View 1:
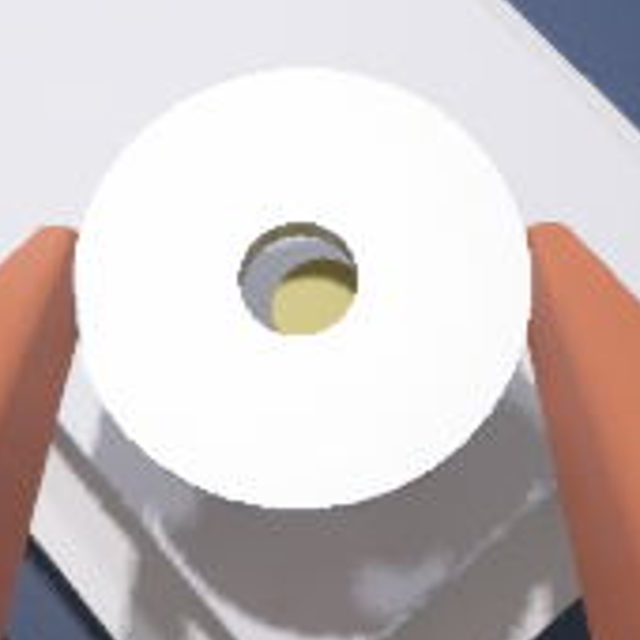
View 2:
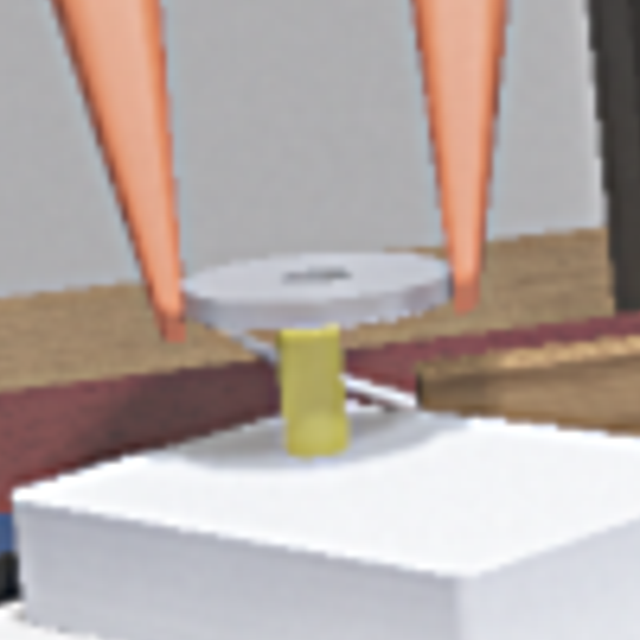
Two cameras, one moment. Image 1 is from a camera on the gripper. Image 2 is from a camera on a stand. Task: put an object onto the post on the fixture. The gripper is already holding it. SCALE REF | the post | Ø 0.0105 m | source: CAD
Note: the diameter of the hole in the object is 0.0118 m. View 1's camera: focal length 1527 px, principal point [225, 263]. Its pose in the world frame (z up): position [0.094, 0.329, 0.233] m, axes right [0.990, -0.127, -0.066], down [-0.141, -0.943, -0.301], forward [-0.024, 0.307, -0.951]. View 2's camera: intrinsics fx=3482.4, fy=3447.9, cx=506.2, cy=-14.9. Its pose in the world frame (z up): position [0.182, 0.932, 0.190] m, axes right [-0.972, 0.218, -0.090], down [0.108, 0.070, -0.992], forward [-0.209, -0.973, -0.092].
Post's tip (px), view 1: [323, 307]
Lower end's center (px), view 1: [300, 292]
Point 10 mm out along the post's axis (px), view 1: [323, 278]
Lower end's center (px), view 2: [317, 303]
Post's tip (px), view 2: [307, 332]
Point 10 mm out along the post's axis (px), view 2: [301, 272]
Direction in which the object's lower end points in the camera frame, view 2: [0.06, 0.99, 0.09]
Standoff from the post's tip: 4.7 mm
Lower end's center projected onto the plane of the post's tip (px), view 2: [320, 331]
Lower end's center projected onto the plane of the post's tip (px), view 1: [301, 305]
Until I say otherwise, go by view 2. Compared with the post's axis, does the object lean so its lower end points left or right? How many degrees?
2° left
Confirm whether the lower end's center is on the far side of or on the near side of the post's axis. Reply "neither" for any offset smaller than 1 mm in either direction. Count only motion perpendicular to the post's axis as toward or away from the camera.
neither
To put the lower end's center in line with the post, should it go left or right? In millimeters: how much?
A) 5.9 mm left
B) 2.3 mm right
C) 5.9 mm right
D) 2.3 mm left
D
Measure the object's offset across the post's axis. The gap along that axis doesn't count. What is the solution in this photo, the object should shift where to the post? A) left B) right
A
